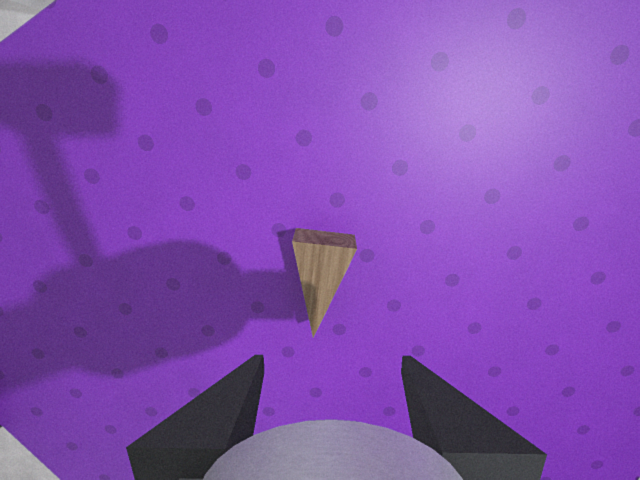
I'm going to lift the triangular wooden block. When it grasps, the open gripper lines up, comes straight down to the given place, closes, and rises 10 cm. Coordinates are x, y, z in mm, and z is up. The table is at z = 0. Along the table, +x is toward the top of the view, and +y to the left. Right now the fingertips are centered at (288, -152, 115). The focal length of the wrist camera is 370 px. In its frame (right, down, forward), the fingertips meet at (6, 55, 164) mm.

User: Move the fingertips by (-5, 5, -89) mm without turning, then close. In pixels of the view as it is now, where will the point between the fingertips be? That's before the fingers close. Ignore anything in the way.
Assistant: (324, 280)

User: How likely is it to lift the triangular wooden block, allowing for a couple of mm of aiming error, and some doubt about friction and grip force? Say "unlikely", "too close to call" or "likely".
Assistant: too close to call

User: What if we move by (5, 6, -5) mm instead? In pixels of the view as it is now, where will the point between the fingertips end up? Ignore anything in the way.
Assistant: (319, 345)

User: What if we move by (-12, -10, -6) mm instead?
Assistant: (353, 375)

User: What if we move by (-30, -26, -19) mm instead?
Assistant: (382, 386)

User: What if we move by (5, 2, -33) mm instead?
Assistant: (329, 313)

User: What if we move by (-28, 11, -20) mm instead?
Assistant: (311, 381)

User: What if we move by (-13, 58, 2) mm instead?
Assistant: (203, 387)

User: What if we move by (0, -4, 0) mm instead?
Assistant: (340, 363)

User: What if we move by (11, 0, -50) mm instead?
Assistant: (332, 287)
